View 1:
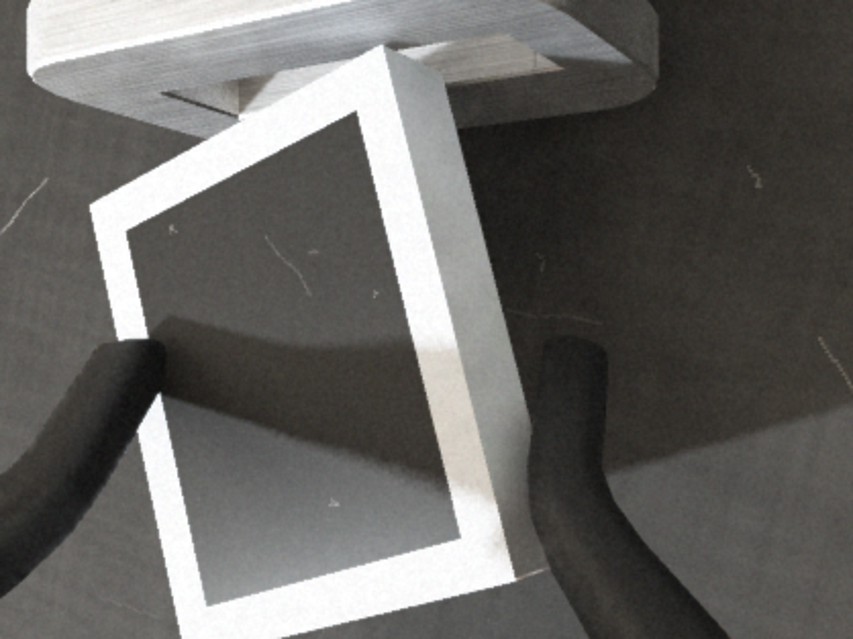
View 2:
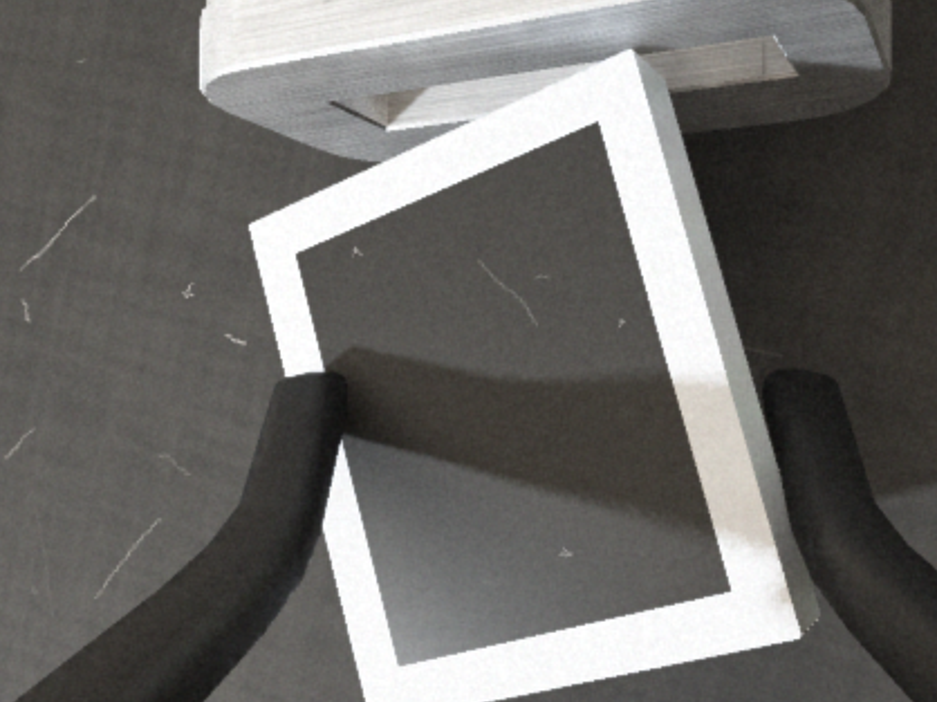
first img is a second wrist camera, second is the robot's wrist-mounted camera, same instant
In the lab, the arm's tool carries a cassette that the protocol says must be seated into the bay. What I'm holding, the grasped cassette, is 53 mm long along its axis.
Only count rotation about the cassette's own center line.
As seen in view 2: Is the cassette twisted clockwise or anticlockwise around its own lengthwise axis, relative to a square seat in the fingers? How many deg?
anticlockwise, 25°
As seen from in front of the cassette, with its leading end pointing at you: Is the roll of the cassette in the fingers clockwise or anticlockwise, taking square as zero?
clockwise
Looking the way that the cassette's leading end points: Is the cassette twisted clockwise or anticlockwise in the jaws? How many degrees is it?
anticlockwise, 25°
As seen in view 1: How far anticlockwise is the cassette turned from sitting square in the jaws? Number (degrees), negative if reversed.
25
